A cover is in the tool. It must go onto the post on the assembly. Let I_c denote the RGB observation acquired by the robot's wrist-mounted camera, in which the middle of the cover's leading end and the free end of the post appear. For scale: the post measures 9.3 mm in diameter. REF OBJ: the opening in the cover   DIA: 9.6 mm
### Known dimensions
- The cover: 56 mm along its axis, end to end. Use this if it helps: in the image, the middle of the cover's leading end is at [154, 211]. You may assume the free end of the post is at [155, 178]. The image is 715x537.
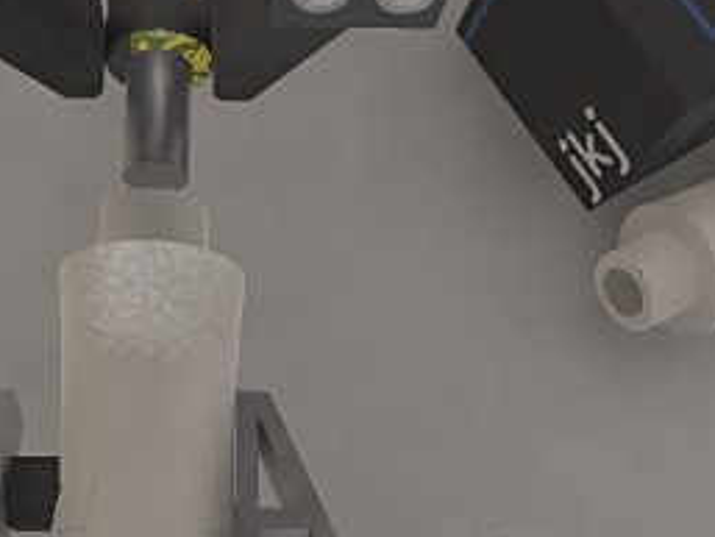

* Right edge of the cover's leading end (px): [208, 213]
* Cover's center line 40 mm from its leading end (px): [145, 499]
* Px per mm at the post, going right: 7.2
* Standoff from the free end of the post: 5 mm
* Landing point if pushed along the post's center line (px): [155, 178]
